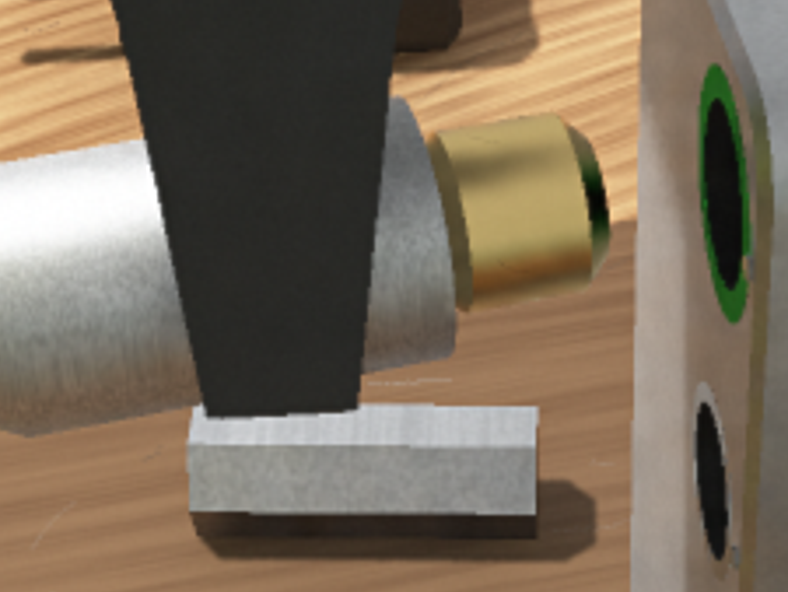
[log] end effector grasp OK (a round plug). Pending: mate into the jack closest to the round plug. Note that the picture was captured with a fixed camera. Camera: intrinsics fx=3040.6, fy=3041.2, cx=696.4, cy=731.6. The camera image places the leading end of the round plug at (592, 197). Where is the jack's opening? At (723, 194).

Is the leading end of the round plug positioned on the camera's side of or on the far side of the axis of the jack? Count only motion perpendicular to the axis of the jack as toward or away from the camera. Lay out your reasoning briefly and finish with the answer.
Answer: Tip at (592, 197), jack at (723, 194)
Gap along the axis ≈ 9.4 mm
Pushed straight in, it lands at (707, 188)
Its miss has a component of 15.5 px away from the camera
Scale that way ≈ 2.33 px/mm
Offset = 15.5 / 2.33 = 6.7 mm
=> Far side

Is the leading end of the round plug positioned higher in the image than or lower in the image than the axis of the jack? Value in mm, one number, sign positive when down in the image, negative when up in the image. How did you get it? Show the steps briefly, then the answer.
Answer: Tip at (592, 197), jack at (723, 194)
Gap along the axis ≈ 9.4 mm
Pushed straight in, it lands at (707, 188)
Its miss has a component of 8.0 px up in the image
Scale that way ≈ 12.76 px/mm
Offset = 8.0 / 12.76 = 0.6 mm
=> -0.6

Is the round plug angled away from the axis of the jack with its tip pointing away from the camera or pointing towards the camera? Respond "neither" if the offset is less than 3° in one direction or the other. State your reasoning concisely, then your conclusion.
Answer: If it were straight, the round plug would be seen about 82° from end-on
It's seen about 77° from end-on
Its tail end leans 82 - 77 = 5° towards the camera, so its tip points away from the camera
=> Away

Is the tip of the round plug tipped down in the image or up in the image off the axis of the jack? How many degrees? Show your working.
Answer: Tip at (592, 197)
30 mm back along its center line: (223, 264)
If it were straight, that would be at (215, 228)
The difference has a component of 36.2 px down in the image
At about 12.97 px/mm, that's 36.2 / 12.97 = 2.8 mm
Its tail end leans asin(2.8 / 30) = 5° that way, so its tip points up in the image
=> Up, 5°
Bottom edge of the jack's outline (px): (731, 291)
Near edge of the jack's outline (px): (742, 193)
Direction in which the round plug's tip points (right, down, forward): [0.95, -0.21, 0.22]
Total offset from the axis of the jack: 6.7 mm
